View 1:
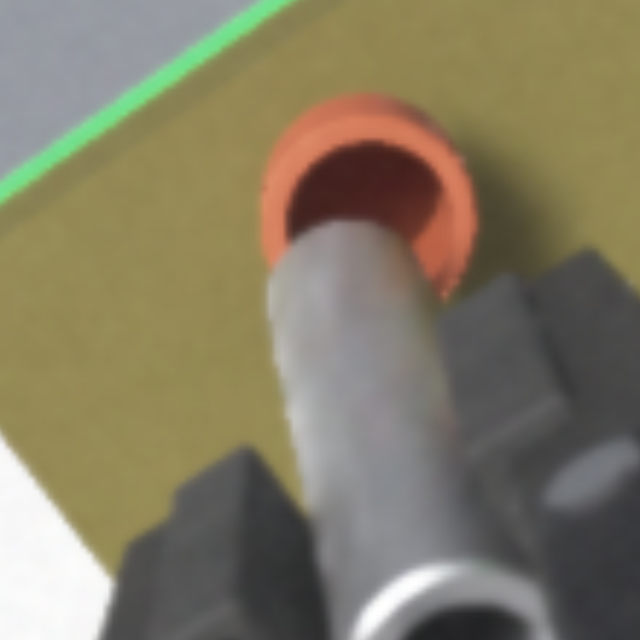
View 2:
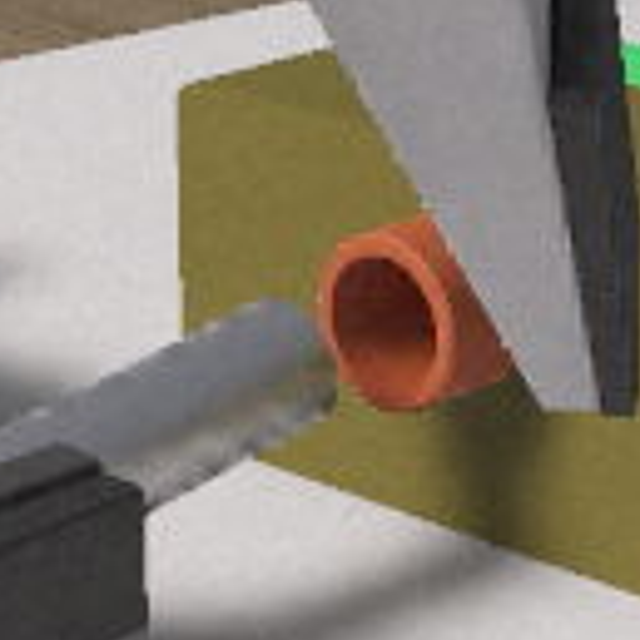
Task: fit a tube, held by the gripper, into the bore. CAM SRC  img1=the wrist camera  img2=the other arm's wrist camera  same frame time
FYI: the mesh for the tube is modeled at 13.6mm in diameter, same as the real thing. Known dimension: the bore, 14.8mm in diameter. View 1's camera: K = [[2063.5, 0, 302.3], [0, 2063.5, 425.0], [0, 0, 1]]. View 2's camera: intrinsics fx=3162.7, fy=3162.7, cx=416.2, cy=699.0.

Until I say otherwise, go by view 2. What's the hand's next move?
Tilt the tube's back end 6.1° toward the top of the picture, pivoting on its tip. Move the tube 5 mm nearer to the camera. Then guide it straight in.

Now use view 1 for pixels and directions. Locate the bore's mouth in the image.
(369, 224)

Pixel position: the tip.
(348, 299)

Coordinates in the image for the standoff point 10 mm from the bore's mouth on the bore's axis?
(373, 250)

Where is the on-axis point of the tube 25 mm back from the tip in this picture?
(383, 410)

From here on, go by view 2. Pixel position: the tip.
(288, 361)

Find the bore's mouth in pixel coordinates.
(382, 325)

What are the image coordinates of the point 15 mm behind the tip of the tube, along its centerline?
(185, 414)

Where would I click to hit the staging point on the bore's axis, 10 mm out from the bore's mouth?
(315, 349)

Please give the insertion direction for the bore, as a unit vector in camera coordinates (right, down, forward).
[0.67, -0.32, 0.67]

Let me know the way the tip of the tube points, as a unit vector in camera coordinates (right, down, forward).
[0.64, -0.42, 0.64]

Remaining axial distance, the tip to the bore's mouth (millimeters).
10 mm

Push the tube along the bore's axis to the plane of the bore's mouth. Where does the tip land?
(353, 338)

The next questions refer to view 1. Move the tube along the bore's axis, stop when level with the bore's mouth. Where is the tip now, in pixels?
(345, 271)

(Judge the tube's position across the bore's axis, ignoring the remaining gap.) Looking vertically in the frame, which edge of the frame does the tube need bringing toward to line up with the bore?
The top edge

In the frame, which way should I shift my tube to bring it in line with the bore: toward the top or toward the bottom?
top

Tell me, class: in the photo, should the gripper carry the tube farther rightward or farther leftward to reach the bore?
It should carry it farther rightward.

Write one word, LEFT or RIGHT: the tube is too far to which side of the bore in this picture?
LEFT
